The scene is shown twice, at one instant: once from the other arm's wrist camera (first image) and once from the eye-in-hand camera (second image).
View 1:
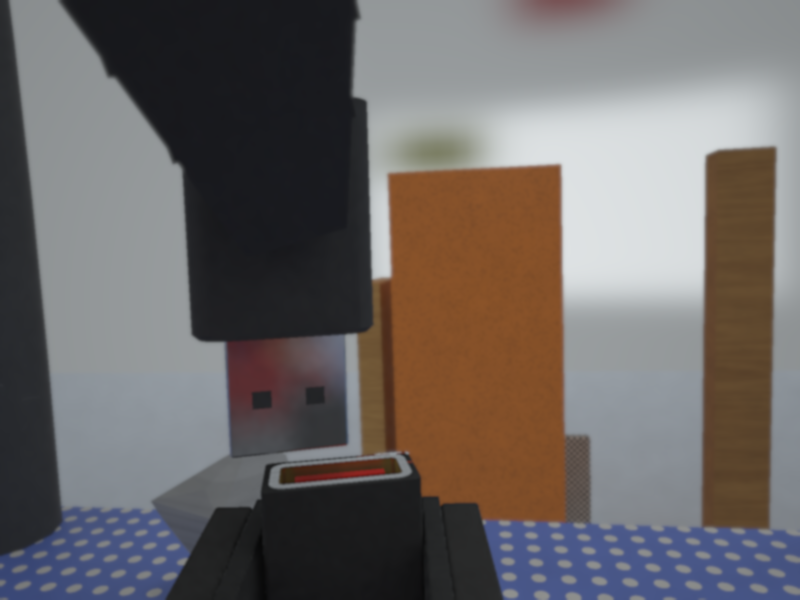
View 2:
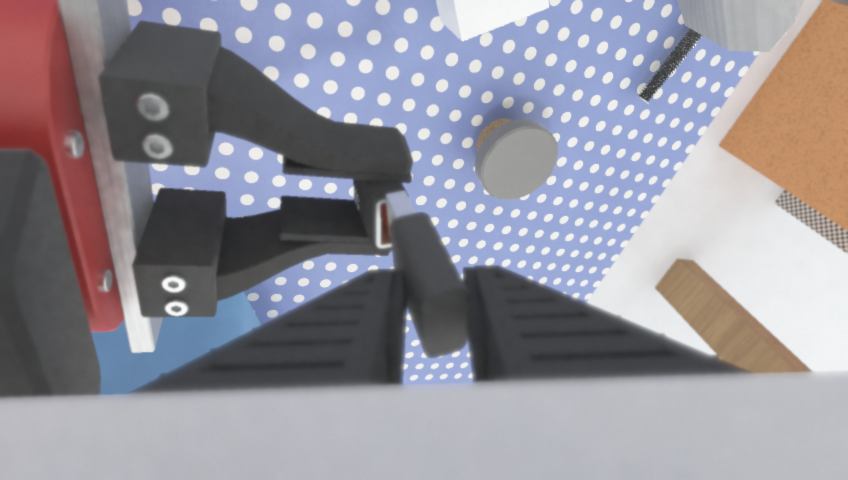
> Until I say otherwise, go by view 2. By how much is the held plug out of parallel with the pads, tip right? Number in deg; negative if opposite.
-16

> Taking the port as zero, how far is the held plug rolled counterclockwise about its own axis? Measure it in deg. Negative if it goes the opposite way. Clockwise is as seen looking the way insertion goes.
5

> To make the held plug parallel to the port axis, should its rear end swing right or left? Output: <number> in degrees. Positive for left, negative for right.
-1

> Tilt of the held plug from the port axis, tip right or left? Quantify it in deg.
Right, 1°

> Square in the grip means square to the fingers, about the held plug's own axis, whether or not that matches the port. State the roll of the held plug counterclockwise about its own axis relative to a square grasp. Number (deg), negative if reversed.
0

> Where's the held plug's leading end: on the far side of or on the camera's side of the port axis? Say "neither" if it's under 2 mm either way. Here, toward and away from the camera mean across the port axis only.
Camera's side

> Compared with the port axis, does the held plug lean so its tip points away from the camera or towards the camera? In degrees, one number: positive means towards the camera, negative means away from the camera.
0
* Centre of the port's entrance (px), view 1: [340, 470]
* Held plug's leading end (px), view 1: [289, 445]
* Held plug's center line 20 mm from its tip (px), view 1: [281, 255]
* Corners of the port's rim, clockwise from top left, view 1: [280, 467], [395, 457], [403, 473], [278, 485]
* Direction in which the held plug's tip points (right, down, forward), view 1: [0.02, 1.00, 0.09]
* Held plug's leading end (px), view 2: [396, 212]
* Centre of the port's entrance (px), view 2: [390, 223]
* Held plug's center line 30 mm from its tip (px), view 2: [437, 305]
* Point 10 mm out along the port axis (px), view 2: [402, 249]
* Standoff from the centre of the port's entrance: 0.30 cm
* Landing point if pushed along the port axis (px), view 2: [393, 205]
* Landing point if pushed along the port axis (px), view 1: [291, 473]
